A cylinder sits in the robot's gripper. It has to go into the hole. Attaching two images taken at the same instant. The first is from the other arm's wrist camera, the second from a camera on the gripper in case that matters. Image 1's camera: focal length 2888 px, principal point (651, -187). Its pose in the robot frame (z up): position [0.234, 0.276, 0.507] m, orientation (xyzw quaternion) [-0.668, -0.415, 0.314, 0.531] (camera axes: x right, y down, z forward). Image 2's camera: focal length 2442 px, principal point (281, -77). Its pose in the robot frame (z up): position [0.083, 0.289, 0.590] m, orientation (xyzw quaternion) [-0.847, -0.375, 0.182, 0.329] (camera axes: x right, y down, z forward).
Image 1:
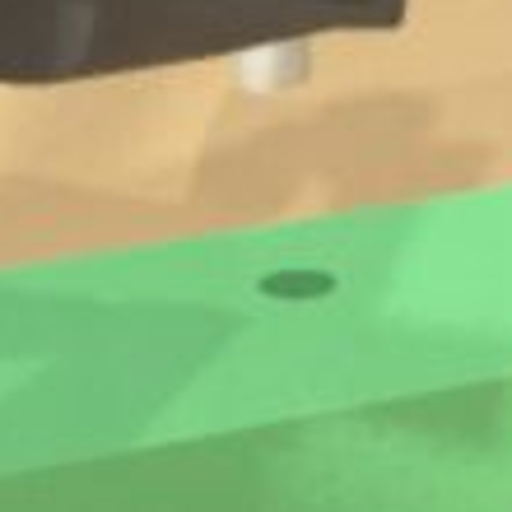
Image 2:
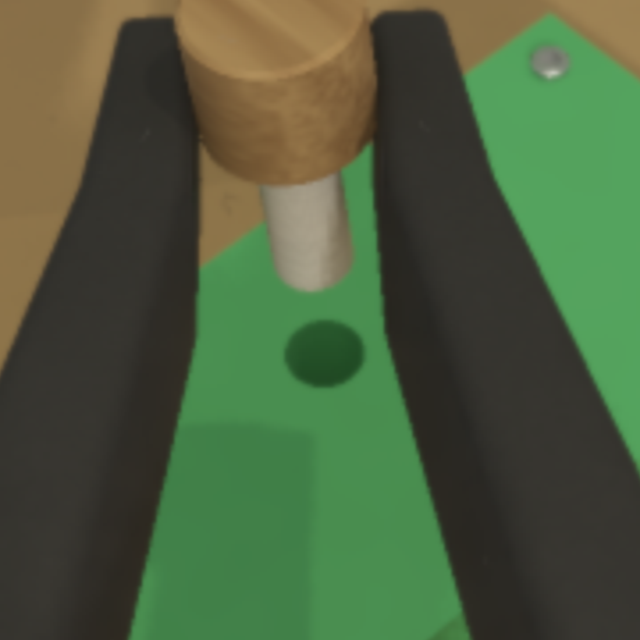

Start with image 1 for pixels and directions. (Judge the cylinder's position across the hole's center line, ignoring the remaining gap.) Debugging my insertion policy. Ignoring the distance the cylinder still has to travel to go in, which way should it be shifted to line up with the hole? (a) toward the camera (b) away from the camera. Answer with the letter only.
b

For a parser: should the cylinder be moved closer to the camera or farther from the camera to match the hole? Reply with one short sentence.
It should be moved farther from the camera.

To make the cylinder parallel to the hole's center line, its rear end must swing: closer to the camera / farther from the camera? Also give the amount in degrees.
1° closer

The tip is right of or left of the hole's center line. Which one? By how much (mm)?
2.0 mm left

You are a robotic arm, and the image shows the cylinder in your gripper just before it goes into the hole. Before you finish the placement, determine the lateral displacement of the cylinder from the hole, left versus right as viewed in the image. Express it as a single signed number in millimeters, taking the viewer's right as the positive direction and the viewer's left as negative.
-2.0 mm

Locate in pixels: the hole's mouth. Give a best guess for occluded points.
(297, 284)

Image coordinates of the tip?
(275, 78)

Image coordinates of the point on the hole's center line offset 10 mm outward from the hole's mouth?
(297, 191)

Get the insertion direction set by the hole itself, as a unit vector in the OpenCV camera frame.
[-0.02, 0.97, 0.24]

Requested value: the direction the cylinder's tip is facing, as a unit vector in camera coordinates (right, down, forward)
[0.03, 0.97, 0.23]

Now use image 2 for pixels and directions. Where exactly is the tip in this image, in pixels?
(313, 257)

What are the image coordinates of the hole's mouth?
(324, 353)

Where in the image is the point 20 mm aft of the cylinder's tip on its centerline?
(288, 114)

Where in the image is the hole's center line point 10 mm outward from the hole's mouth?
(319, 293)

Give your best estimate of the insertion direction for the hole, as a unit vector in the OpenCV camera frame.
[0.06, 0.69, 0.72]

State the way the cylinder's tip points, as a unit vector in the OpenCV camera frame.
[0.11, 0.69, 0.71]

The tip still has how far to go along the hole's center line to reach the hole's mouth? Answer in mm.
23.9 mm

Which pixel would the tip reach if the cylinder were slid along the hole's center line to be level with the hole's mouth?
(326, 406)

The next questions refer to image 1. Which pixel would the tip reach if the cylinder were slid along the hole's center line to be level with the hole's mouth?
(277, 307)

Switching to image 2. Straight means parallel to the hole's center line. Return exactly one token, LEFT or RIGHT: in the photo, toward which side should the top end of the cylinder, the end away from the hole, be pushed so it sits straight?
RIGHT

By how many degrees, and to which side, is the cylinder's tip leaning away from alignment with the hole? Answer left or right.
3 degrees, right
